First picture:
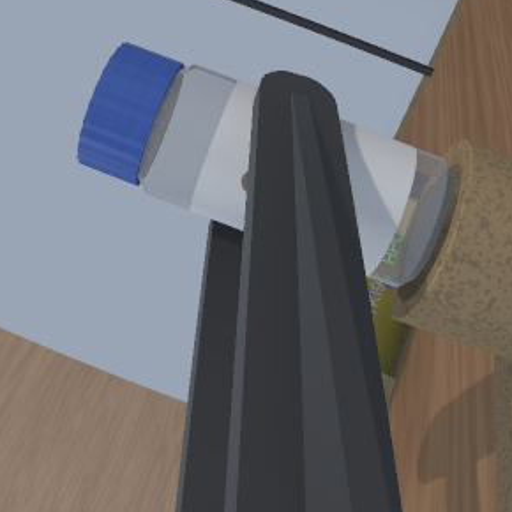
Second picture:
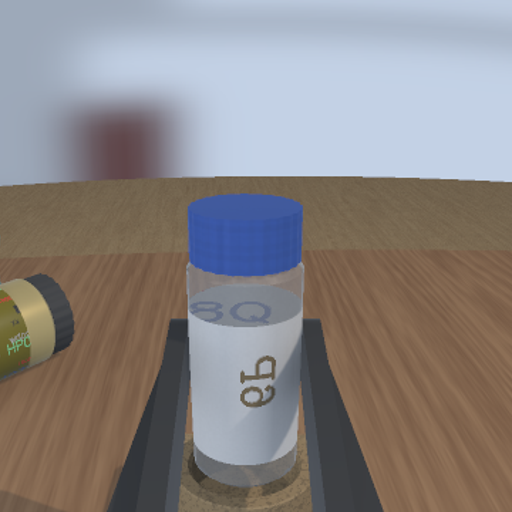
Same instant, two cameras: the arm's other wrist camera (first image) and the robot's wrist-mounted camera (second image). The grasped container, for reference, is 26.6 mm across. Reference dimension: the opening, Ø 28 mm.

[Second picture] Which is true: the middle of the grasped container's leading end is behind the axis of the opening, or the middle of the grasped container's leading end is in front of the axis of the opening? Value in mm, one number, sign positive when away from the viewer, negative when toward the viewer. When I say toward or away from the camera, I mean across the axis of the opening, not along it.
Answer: 0.5

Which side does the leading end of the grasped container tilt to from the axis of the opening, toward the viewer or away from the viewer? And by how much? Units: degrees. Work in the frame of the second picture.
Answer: 0 deg
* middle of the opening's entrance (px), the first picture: x=428, y=228
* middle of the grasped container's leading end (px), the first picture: x=428, y=226
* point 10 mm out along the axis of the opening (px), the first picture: x=381, y=210
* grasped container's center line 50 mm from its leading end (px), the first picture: x=187, y=135
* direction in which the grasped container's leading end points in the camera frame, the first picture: [0.93, 0.36, 0.01]
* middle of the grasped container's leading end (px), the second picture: x=245, y=460
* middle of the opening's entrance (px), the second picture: x=244, y=462
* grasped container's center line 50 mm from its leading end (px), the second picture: x=245, y=280
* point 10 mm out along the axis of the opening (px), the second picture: x=244, y=430
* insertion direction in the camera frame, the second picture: [0.00, 0.91, 0.41]
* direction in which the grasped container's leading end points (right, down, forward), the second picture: [0.00, 0.91, 0.41]
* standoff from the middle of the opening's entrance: 0.1 mm
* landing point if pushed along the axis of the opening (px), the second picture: x=245, y=461
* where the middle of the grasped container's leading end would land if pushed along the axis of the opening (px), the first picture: x=428, y=226
